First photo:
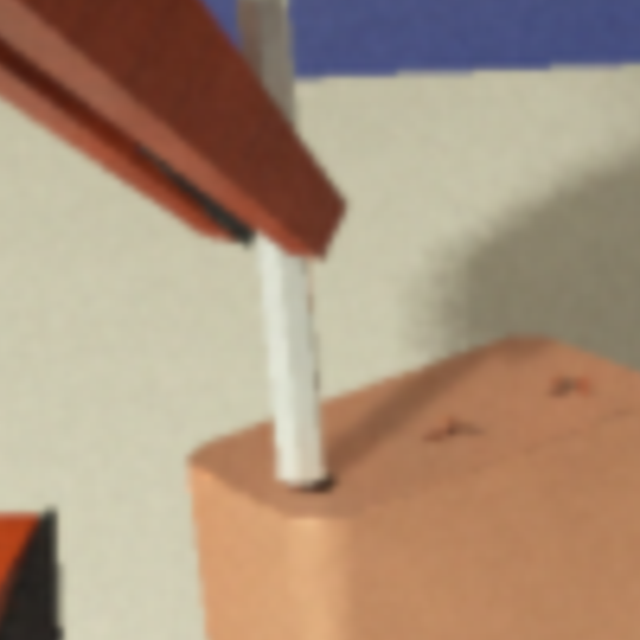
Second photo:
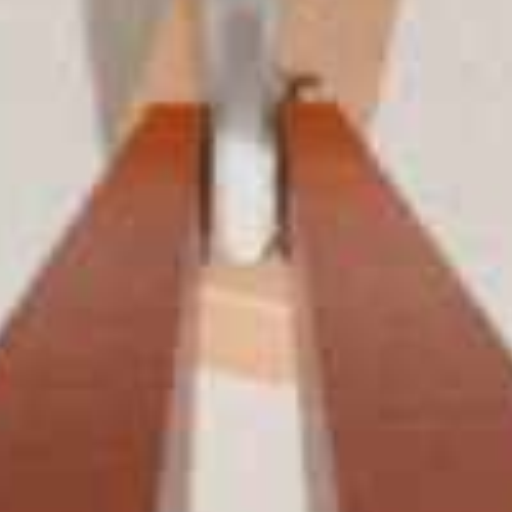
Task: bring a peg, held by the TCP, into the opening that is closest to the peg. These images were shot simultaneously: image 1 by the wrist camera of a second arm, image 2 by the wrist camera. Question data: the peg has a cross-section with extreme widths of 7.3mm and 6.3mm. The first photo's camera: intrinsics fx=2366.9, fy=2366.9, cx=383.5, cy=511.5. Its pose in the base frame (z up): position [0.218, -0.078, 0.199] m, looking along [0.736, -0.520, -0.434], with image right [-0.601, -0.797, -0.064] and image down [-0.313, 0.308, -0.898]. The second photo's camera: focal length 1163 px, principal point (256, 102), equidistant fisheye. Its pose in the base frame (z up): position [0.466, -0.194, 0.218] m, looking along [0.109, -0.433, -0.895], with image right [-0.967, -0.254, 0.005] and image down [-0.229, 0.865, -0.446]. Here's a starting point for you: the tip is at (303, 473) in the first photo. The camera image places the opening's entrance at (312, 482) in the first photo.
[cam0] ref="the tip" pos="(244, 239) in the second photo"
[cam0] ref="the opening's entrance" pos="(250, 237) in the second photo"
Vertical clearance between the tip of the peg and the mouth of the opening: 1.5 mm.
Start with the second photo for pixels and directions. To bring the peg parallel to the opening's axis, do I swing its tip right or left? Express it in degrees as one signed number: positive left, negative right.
0.0
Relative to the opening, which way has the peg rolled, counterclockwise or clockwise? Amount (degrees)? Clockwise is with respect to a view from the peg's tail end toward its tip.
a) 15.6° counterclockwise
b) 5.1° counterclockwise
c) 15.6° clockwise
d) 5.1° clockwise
a
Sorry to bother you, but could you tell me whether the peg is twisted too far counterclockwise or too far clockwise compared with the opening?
Counterclockwise
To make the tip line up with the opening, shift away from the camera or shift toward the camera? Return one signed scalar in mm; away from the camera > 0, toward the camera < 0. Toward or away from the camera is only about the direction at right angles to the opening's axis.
0.9
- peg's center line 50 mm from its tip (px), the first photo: (274, 144)
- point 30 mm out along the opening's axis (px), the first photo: (296, 290)
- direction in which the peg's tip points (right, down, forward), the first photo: [0.06, 0.90, 0.43]
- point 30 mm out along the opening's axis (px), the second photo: (250, 157)
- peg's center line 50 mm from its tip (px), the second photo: (243, 86)
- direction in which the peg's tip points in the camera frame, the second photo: [0.00, 0.45, 0.90]
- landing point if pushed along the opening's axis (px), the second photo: (244, 243)
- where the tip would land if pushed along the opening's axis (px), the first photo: (304, 483)
